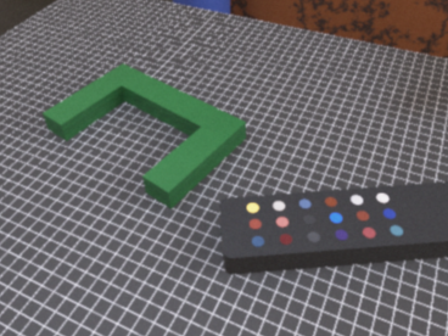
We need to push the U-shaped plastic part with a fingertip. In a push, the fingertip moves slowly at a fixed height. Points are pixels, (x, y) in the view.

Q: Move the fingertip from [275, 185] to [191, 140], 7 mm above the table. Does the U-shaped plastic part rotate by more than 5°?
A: No.
